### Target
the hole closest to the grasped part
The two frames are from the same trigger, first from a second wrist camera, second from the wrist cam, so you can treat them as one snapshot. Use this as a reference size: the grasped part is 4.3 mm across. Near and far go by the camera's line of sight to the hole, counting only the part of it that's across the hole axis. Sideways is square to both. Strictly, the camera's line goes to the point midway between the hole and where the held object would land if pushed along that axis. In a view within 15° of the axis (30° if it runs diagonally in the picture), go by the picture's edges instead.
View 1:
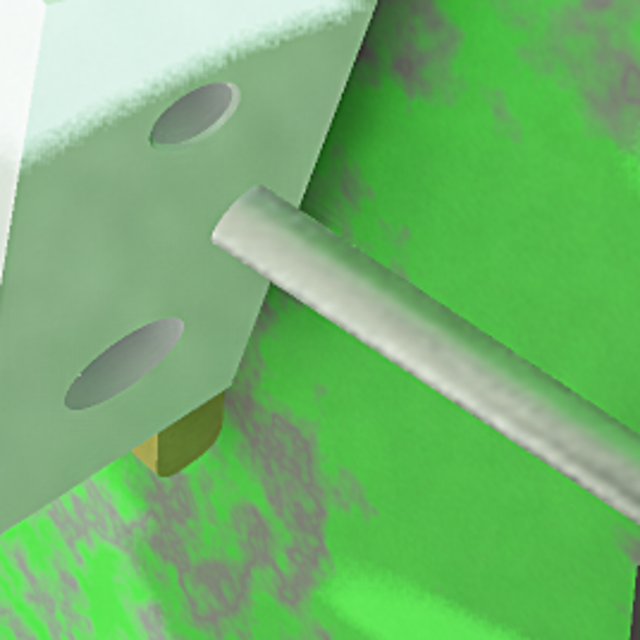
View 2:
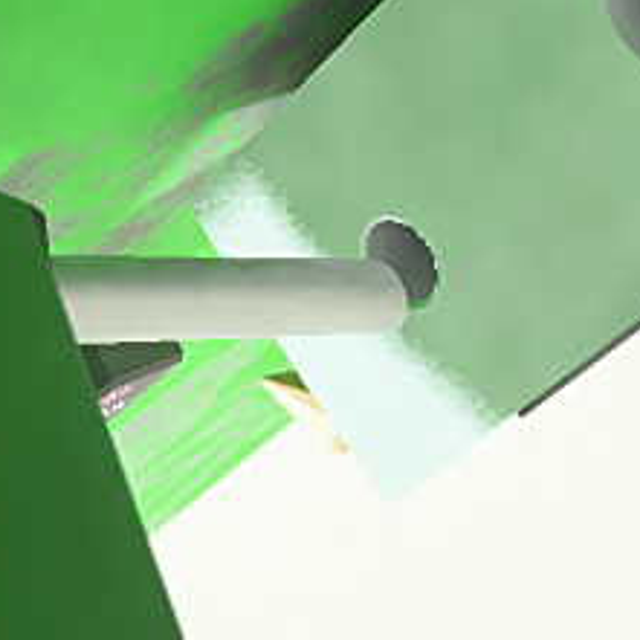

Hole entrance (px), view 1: (196, 116)
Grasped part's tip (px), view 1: (238, 213)
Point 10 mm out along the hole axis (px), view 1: (289, 218)
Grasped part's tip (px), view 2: (379, 295)
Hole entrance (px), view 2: (398, 262)
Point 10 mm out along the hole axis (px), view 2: (330, 300)
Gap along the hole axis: 7.2 mm
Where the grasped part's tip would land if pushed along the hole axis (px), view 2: (425, 267)
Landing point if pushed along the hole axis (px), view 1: (172, 140)
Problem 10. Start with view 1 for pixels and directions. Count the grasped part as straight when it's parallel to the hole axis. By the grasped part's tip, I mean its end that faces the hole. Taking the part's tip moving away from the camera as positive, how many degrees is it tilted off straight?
-8.5°
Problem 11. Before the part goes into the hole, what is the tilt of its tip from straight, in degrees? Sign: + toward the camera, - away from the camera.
+8.5°
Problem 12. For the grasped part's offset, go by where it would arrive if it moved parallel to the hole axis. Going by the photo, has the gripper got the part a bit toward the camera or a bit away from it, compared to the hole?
A bit away from the camera, 0.7 mm.
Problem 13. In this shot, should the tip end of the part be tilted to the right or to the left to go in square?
It should be tilted to the right.
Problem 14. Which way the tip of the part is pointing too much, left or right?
It points too much to the left.
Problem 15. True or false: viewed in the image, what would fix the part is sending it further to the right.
True
